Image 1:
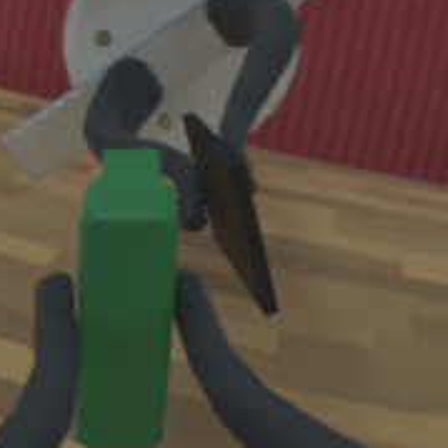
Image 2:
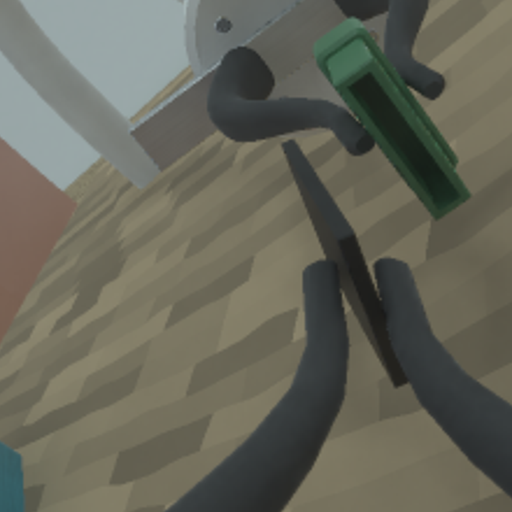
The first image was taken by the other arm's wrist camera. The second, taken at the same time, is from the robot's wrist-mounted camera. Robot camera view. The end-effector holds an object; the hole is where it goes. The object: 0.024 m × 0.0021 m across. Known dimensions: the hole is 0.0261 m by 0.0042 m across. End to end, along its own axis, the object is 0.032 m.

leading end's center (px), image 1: [256, 243]
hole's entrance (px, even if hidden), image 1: [128, 248]
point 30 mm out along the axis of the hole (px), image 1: [131, 170]
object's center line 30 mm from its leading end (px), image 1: [206, 180]
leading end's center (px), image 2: [312, 207]
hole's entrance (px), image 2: [406, 144]
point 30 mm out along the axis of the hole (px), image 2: [456, 237]
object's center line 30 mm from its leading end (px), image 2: [371, 308]
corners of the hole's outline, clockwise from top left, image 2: [347, 87], [370, 71], [461, 196], [439, 211]
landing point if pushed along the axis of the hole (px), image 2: [312, 205]
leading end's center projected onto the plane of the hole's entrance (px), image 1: [256, 245]
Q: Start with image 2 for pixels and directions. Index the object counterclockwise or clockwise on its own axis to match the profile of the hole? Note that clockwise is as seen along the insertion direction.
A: counterclockwise
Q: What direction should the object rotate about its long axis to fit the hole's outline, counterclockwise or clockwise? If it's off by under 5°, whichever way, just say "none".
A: counterclockwise
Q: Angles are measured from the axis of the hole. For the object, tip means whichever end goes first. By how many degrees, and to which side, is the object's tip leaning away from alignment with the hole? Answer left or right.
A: 9 degrees, left
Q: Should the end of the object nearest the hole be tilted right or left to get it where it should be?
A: right
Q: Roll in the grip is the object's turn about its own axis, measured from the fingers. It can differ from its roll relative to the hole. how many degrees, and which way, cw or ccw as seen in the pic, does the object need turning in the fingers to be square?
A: 20° cw
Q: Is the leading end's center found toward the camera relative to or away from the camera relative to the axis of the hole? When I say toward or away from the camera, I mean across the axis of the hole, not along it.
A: away
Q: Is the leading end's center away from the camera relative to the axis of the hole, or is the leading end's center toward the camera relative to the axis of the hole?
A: away
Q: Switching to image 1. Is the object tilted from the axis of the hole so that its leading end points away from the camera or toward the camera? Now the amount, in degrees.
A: toward, 3°
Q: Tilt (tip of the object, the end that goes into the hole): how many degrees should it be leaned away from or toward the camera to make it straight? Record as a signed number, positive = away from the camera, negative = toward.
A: 3°
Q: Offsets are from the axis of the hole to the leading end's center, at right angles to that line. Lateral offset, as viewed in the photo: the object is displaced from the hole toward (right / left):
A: Right
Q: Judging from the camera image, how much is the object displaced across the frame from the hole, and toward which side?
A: 17.1 mm toward the right
